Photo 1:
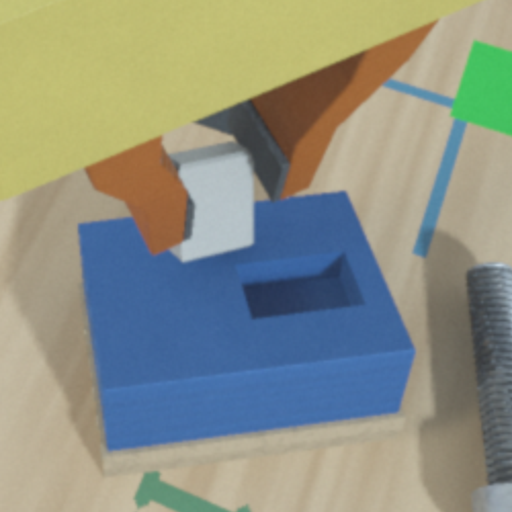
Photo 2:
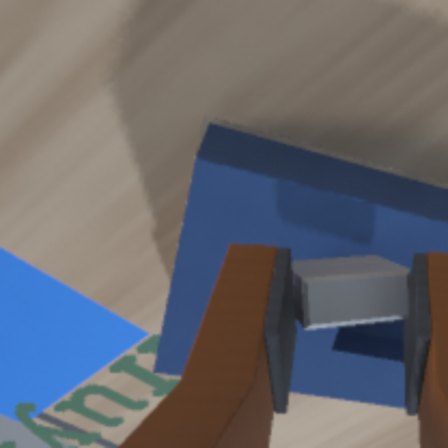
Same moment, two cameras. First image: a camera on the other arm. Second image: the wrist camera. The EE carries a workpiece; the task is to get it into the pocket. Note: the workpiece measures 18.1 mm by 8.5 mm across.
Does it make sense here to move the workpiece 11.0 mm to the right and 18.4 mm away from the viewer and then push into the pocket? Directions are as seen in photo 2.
Not yet. Tilt the workpiece's tail end 12 degrees to the left and 18 degrees away from the viewer, pivoting on its leading end. Twist it 16 degrees clockwise, as seen from its tail end. Then make that move, and guide it straight in.
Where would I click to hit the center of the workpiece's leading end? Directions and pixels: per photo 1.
[209, 247]
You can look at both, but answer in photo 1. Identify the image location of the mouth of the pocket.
[299, 284]
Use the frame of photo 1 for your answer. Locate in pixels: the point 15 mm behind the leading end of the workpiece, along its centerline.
[208, 188]
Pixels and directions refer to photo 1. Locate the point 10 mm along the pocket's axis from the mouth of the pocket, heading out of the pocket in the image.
[303, 255]
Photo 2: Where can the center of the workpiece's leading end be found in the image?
[331, 278]
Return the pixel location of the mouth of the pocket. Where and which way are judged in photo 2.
[397, 330]
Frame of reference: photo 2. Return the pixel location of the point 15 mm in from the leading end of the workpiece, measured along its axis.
[347, 291]
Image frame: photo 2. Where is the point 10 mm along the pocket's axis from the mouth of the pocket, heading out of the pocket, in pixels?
[405, 357]
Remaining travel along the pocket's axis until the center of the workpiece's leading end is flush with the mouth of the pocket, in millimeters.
3.5 mm
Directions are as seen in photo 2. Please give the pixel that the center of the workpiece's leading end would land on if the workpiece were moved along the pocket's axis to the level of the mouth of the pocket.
[329, 270]
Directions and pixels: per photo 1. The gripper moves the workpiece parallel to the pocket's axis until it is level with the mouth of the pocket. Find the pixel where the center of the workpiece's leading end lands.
[208, 258]
